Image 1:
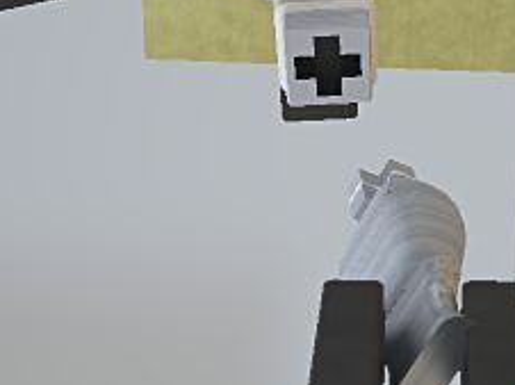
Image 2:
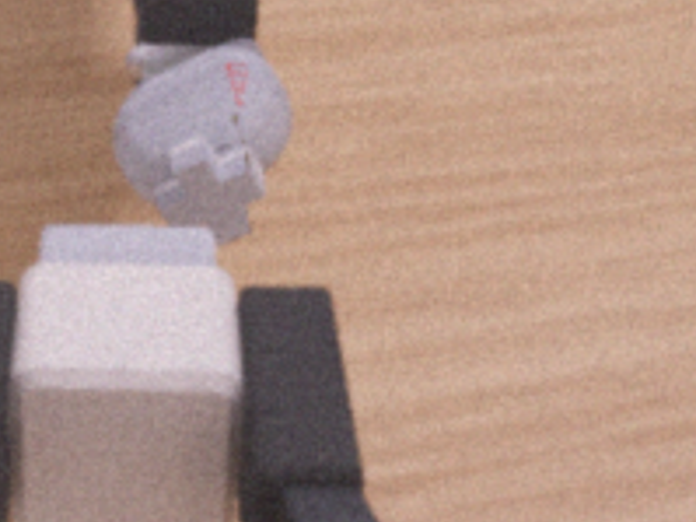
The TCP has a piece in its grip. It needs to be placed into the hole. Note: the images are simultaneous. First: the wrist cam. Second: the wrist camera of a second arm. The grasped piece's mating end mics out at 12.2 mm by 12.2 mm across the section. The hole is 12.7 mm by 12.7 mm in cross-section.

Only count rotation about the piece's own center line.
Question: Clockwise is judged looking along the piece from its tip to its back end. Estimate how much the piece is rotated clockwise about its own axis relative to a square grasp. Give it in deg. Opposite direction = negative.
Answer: -29
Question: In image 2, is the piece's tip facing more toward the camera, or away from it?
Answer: Toward
